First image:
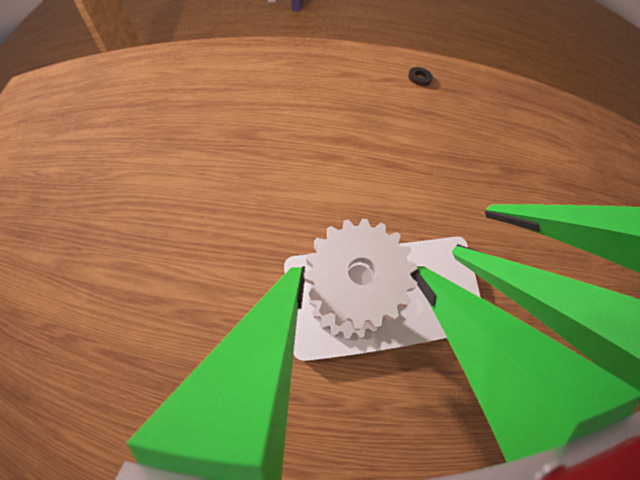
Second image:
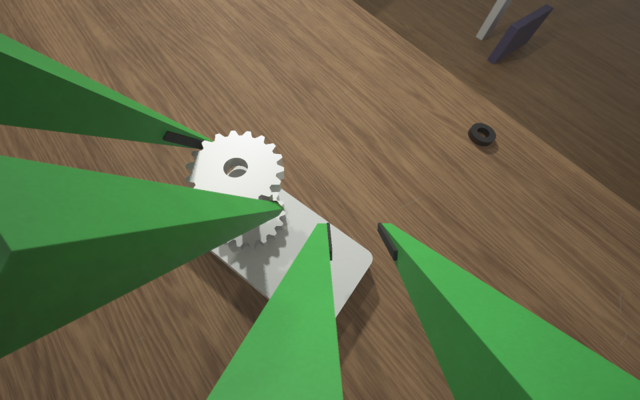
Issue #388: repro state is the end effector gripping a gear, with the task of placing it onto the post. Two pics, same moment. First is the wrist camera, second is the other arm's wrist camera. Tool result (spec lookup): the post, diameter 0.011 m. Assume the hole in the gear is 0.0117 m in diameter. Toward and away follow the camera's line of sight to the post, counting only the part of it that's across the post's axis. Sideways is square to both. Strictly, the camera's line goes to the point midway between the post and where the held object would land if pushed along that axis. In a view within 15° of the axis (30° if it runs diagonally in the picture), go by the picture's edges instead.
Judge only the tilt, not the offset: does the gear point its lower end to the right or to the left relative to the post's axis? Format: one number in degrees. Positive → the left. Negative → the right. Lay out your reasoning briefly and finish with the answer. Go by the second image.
Lower end at (238, 175)
10 mm back along its center line: (234, 163)
If it were straight, that would be at (234, 163)
The difference has a component of 0.0 px to the left
At about 2.18 px/mm, that's 0.0 / 2.18 = 0.0 mm
Its top leans asin(0.0 / 10) = 0° that way
=> 0
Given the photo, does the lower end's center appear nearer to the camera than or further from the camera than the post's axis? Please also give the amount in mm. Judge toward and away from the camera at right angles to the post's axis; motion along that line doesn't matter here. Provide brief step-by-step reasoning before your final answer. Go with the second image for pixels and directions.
The second image: lower end at (238, 175), post at (238, 177)
The first image: lower end at (360, 275), post at (359, 277)
Let g be the gap along the axis, d the offset away from the second image's camera, and s the offset to the right in the second image
s ≈ 0.0 mm
In the second image it looks 1.4 mm out along the axis: 0.55 g + 0.83 d = 1.4
In the first image it looks 0.1 mm across the axis (right is positive): -1.0 d + 0.01 s = 0.1
Solving: g = 2.7 mm, d = -0.1 mm
=> Nearer, 0.1 mm
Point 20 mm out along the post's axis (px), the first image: (365, 263)
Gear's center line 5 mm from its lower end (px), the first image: (361, 272)
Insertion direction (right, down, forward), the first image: [0.00, 0.37, 0.93]
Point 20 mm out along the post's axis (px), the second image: (231, 154)
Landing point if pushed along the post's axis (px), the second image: (238, 178)
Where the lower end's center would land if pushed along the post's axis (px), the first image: (359, 277)
